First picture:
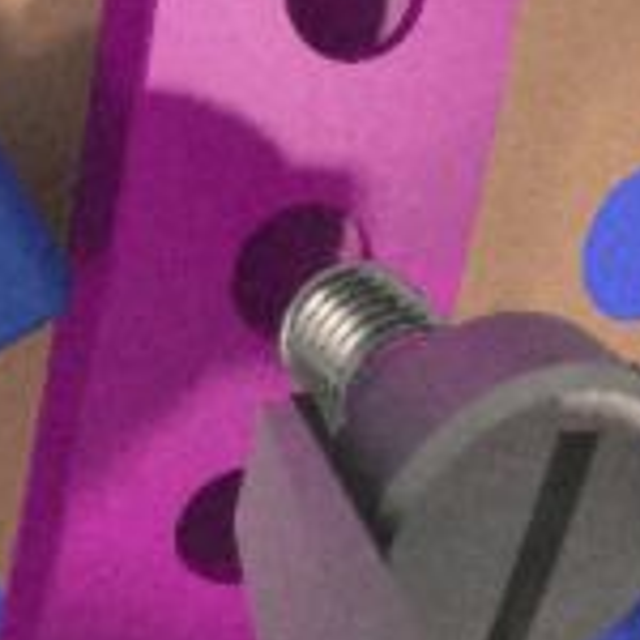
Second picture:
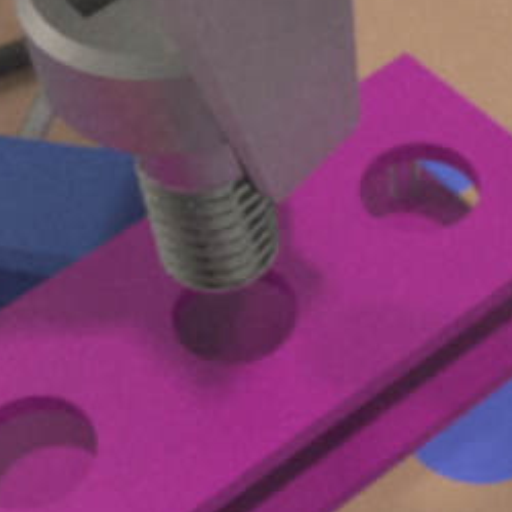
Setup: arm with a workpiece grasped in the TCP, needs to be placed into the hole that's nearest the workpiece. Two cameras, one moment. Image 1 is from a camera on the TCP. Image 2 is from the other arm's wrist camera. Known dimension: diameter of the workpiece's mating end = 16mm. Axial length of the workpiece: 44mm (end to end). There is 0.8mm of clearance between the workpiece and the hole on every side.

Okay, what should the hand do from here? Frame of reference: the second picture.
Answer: It's lined up and straight, so push it straight in.
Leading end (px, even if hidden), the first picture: (346, 326)
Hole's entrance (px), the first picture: (303, 275)
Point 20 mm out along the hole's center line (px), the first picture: (367, 346)
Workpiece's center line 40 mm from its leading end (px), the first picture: (517, 522)
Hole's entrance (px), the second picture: (235, 312)
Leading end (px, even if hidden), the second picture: (219, 247)
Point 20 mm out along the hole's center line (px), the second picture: (215, 214)
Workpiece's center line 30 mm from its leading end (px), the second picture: (182, 68)
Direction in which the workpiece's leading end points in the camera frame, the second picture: [0.06, 0.51, 0.86]
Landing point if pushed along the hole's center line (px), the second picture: (233, 314)
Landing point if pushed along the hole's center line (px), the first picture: (303, 278)
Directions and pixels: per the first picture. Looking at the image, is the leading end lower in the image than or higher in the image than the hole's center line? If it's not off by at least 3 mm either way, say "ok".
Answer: ok
